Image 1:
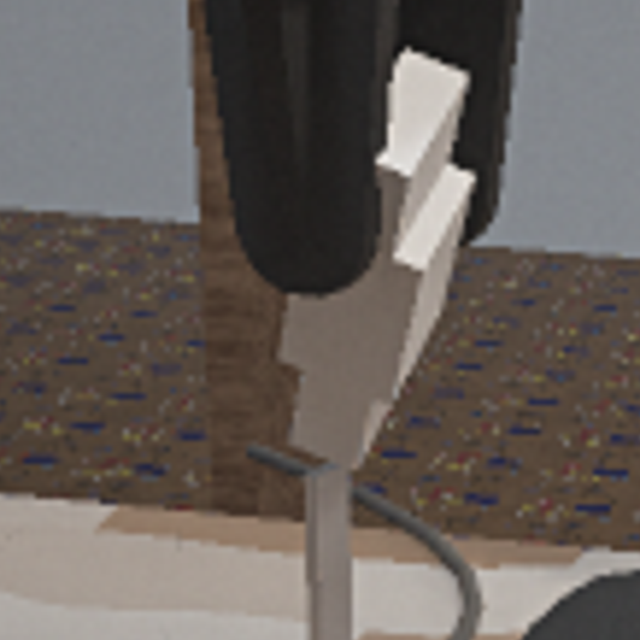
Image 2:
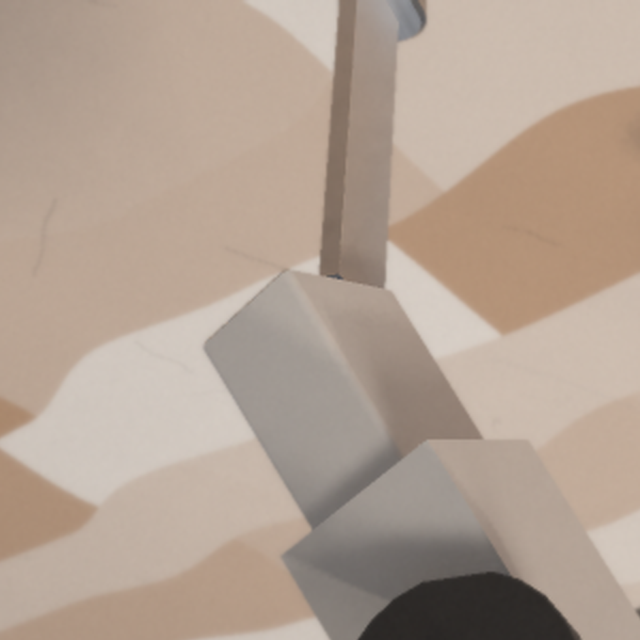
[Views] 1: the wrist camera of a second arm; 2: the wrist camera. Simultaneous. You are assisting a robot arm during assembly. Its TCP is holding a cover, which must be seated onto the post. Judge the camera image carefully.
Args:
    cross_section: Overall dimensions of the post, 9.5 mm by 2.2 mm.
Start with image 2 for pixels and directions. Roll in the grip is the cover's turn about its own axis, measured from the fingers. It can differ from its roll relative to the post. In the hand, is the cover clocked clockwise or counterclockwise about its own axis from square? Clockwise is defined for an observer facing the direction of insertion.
Counterclockwise
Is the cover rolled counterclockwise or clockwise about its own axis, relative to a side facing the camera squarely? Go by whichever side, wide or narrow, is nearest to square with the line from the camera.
Counterclockwise
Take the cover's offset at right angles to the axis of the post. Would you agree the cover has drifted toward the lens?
Yes
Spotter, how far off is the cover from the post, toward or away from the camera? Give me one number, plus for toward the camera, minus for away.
+6 mm
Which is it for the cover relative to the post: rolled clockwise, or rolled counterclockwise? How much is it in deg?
Counterclockwise, 11.6°
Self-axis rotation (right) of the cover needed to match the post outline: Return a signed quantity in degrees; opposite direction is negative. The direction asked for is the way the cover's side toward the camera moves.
+11.6
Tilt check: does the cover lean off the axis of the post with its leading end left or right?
Left
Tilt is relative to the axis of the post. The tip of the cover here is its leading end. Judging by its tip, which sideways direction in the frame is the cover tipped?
Left
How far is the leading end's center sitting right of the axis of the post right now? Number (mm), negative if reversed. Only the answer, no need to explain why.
-5
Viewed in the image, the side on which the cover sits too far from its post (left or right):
Left
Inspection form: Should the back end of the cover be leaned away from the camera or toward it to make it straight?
The back end should be leaned 9.0° toward the camera.
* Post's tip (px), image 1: x=326, y=467
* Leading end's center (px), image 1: x=344, y=417
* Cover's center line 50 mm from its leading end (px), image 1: x=391, y=189
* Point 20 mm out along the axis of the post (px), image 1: x=323, y=341
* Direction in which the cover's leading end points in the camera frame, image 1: [-0.28, 0.54, 0.80]
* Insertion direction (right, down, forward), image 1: [-0.06, 0.92, 0.39]
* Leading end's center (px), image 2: x=300, y=316
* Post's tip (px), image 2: x=351, y=304
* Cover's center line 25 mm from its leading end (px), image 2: x=440, y=545
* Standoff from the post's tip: 6 mm
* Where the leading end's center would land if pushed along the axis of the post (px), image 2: x=304, y=262
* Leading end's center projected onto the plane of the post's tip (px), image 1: x=345, y=453
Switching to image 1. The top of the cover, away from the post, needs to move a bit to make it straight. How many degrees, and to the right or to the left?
7.8° to the left
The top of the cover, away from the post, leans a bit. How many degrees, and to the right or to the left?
7.8° to the right
